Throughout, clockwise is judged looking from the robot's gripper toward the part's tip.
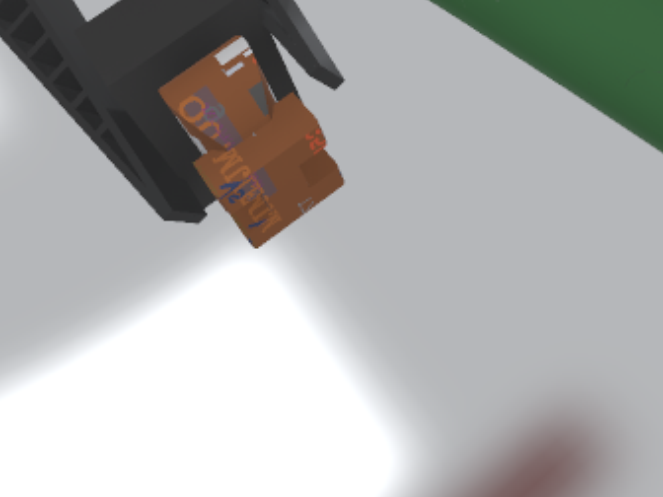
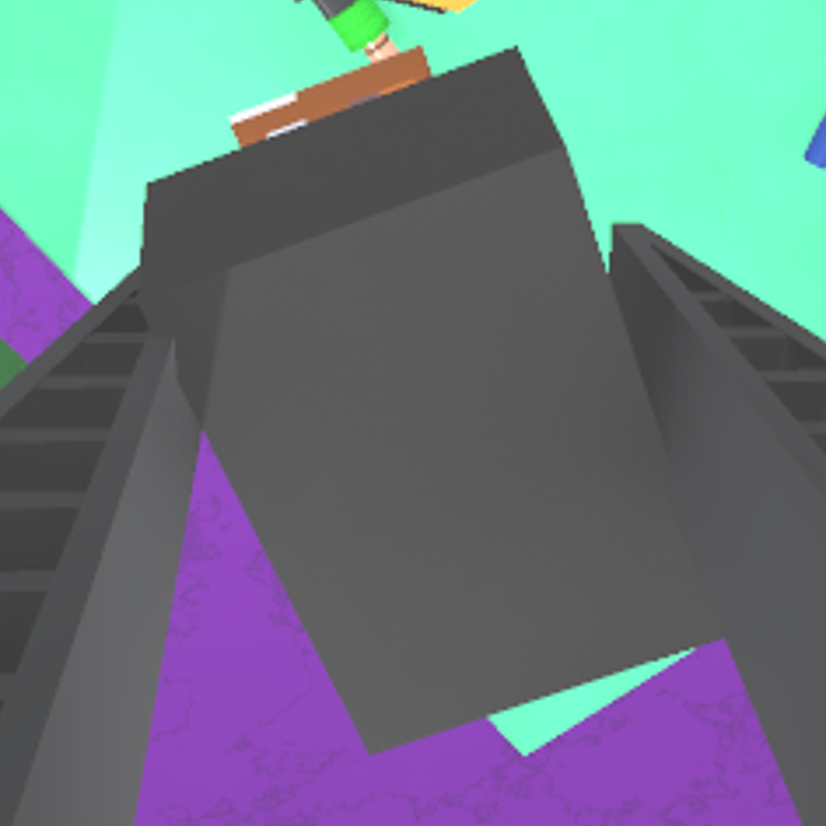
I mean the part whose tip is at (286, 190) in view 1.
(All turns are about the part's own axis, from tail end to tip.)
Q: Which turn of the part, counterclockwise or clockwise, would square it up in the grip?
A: Clockwise
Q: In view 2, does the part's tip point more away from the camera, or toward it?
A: Away
